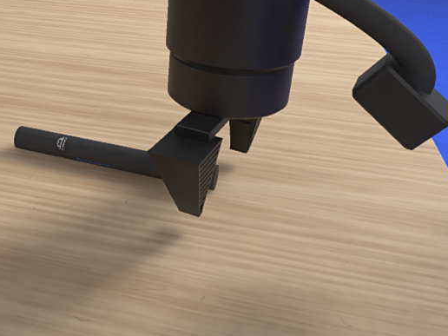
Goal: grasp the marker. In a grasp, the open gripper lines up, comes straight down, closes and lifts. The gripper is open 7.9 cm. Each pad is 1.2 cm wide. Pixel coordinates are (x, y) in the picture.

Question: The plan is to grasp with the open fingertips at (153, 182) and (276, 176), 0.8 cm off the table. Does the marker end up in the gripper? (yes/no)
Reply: no
